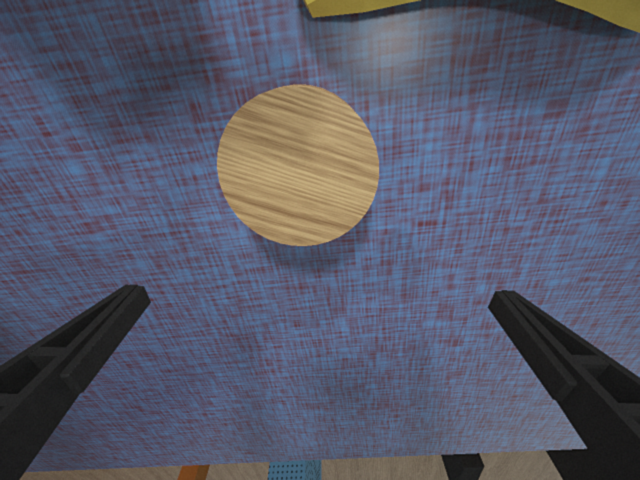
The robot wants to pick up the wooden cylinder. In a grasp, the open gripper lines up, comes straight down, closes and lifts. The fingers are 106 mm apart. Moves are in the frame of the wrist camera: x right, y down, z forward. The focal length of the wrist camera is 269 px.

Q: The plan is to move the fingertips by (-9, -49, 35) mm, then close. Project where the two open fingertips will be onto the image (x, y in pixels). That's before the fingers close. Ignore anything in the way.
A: (178, 165) and (419, 169)

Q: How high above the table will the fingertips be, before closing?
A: 13 mm

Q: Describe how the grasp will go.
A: It's held firmly, and lifts cleanly.

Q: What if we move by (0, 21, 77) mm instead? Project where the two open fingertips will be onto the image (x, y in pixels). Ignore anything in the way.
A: (230, 303) and (408, 306)

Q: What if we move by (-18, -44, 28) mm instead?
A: (147, 174) and (403, 178)

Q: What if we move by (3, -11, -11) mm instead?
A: (132, 259) and (525, 264)

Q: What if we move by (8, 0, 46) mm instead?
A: (225, 274) and (445, 277)
